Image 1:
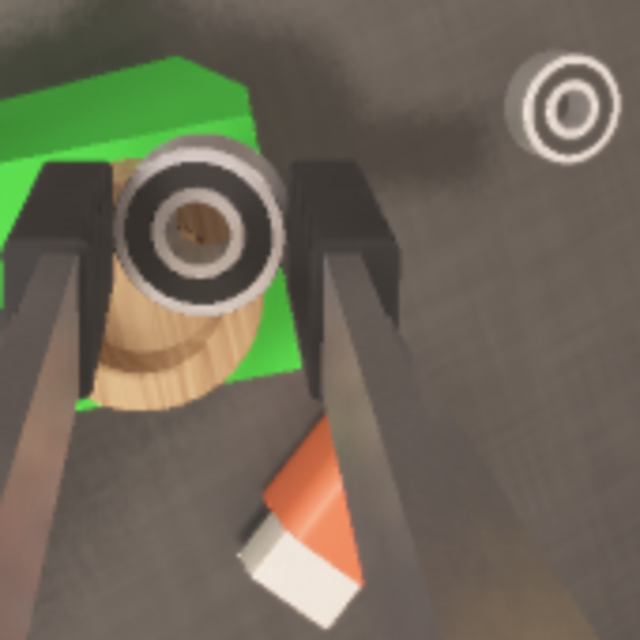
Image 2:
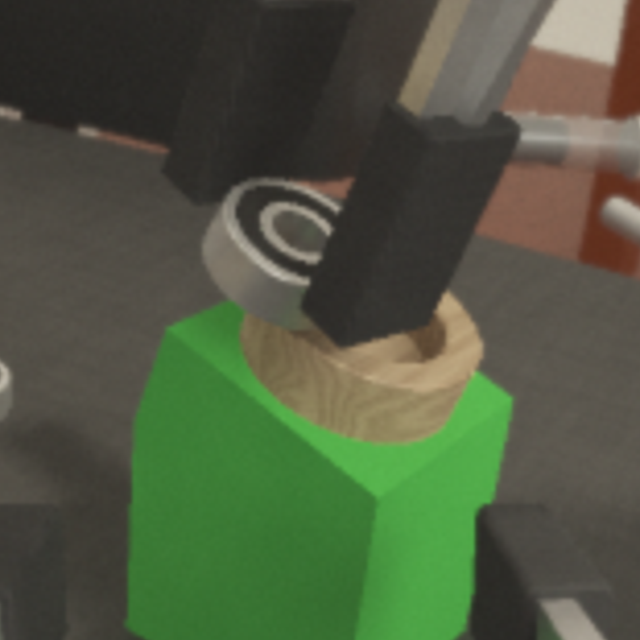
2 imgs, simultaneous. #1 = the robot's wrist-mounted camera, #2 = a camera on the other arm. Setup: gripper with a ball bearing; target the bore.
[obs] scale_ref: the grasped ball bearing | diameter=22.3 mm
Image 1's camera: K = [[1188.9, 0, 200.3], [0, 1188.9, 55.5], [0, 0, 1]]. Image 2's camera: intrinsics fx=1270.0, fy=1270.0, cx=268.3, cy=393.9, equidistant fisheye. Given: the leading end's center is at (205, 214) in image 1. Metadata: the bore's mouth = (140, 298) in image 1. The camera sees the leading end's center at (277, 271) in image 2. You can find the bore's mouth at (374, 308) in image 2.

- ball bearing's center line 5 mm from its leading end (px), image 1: (200, 227)
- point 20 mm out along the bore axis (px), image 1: (131, 363)
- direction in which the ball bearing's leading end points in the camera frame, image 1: [0.14, -0.19, 0.97]
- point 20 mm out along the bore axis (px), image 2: (428, 193)
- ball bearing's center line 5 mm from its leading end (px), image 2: (292, 246)
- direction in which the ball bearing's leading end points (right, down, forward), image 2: [-0.40, 0.64, 0.65]
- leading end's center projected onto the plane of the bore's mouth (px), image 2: (272, 284)
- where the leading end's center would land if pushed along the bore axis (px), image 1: (205, 209)
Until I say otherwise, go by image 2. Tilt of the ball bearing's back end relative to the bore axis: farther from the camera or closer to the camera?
closer
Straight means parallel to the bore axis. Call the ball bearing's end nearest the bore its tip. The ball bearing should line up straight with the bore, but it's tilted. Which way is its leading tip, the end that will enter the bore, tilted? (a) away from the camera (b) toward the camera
a
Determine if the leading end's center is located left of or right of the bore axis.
left
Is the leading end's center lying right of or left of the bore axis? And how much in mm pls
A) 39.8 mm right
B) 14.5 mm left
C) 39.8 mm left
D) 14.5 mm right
B
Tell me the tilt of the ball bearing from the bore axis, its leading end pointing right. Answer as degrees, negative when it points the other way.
-7
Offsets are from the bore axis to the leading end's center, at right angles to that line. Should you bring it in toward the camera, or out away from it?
Out away from it
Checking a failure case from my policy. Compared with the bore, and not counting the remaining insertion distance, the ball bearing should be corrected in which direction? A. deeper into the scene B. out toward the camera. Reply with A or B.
A
